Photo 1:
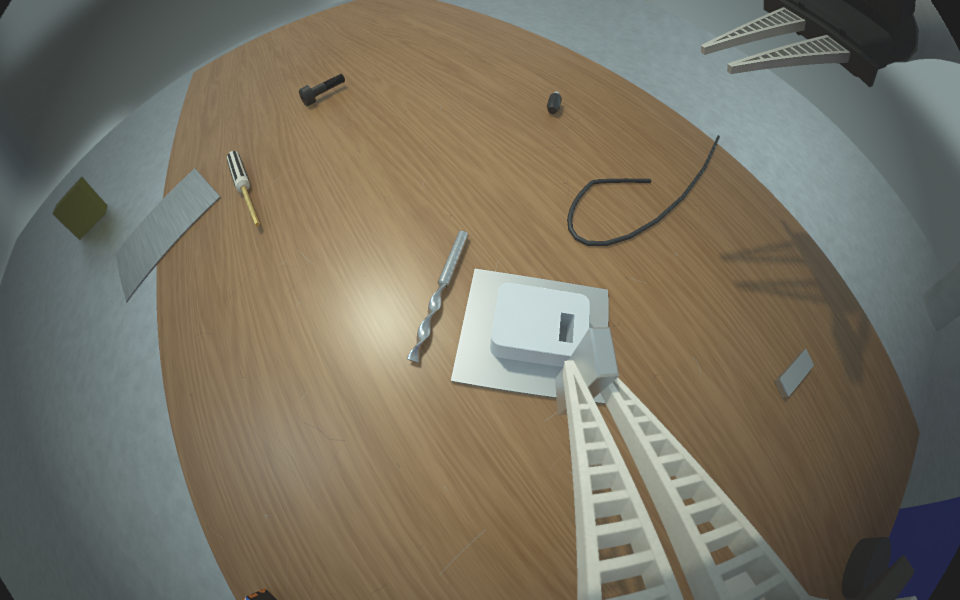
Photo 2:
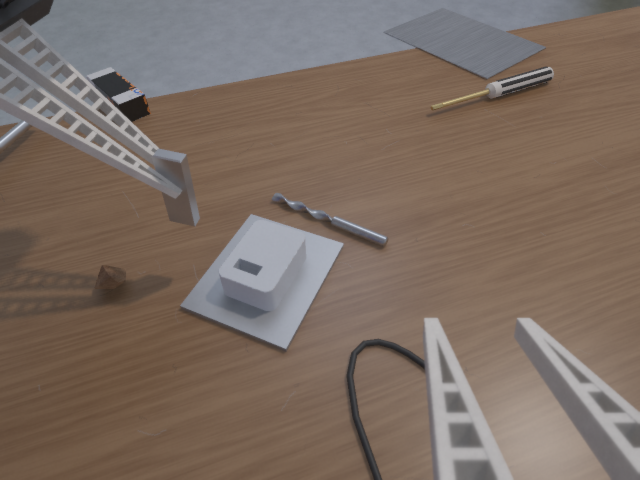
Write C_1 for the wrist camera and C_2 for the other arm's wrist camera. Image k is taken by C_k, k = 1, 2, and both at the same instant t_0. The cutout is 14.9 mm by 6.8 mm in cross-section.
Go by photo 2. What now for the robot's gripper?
Tilt the held peg's top 3 degrees left and 3 degrees to the far side, pivoting on its leading end. Twist it 11 degrees clockwise, as seen from its top. Move the held peg 25.5 mm right and 27.8 mm to the near side. Then slide it straight in.
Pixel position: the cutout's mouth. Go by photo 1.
[566, 327]
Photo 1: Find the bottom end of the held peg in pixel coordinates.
[564, 397]
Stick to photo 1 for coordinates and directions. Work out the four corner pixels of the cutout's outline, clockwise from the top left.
[560, 312], [574, 314], [572, 343], [558, 341]
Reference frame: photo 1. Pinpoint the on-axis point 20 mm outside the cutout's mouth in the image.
[577, 309]
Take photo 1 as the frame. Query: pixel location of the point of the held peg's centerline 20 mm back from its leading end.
[578, 380]
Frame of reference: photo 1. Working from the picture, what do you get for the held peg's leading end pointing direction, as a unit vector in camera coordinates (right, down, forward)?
[0.00, 0.53, 0.85]
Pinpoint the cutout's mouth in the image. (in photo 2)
[247, 266]
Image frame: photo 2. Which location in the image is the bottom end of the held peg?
[185, 220]
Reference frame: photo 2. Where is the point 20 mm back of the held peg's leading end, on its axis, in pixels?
[178, 193]
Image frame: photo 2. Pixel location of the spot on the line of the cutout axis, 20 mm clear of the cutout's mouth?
[242, 242]
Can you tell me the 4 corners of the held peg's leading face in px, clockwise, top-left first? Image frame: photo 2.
[175, 214], [198, 219], [194, 226], [171, 221]
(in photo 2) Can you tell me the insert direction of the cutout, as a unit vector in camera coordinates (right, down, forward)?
[0.02, 0.69, 0.73]
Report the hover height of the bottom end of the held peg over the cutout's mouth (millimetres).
18.4
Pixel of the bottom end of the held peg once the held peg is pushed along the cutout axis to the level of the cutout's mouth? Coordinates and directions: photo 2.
[192, 243]
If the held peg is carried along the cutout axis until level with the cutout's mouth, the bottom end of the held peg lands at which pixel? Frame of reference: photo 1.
[554, 405]
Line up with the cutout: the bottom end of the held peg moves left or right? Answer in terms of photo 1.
right
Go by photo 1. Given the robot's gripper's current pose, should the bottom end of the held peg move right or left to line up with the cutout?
right
